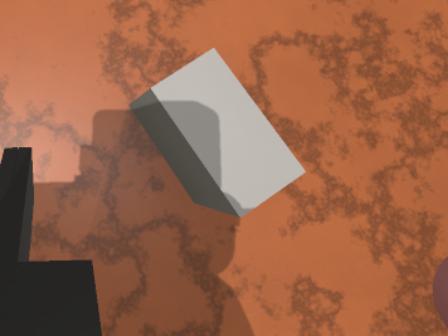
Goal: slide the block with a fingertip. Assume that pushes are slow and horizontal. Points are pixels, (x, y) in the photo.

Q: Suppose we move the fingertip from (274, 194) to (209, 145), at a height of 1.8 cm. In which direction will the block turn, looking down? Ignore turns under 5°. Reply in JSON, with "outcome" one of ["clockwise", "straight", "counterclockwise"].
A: {"outcome": "straight"}

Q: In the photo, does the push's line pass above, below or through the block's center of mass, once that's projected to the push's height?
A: Through it

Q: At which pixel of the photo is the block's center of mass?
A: (203, 133)

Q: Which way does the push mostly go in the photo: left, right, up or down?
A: left
